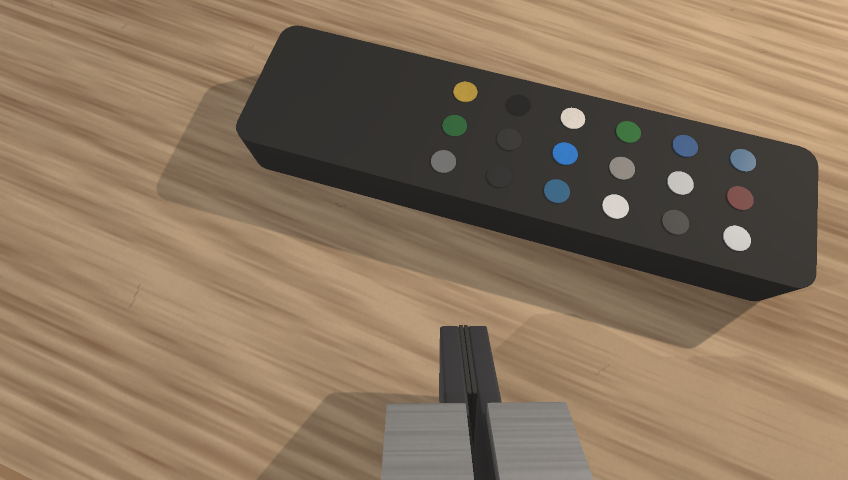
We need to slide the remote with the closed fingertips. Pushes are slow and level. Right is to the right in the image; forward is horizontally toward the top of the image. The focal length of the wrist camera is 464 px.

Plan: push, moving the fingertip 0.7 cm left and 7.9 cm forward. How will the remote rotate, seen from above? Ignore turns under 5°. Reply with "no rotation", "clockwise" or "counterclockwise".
clockwise
